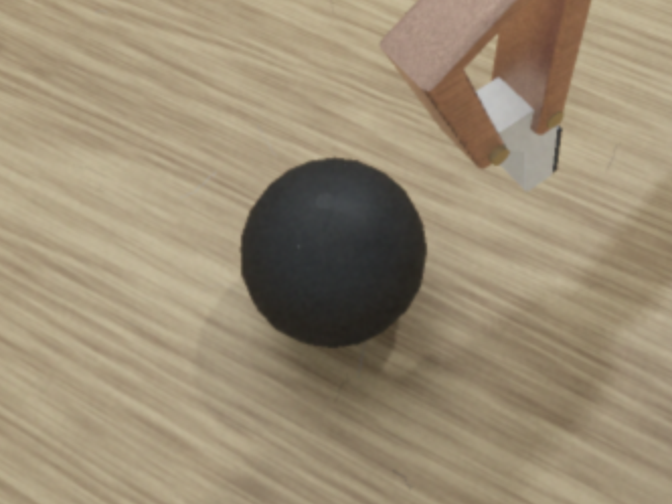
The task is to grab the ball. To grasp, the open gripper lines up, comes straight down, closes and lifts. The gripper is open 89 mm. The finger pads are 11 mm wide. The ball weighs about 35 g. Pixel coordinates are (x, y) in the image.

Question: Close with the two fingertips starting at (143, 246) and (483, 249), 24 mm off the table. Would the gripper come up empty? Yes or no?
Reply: No
